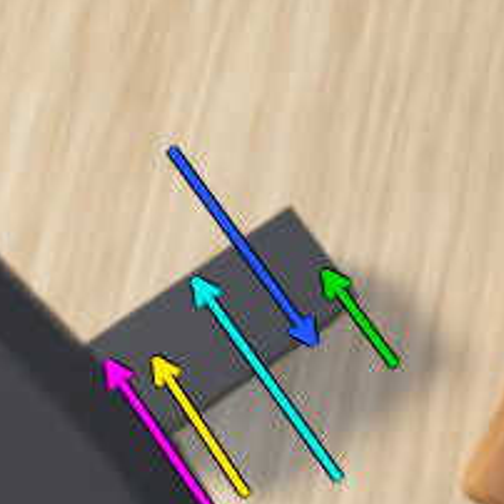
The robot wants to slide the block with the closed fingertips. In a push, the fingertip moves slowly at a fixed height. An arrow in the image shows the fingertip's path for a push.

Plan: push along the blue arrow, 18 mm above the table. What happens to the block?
It slides, and turns clockwise by about 55° (seen from above).

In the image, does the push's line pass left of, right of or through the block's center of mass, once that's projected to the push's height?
Right of it

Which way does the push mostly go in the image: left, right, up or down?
down

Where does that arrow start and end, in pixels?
From [172, 151] to [312, 341]
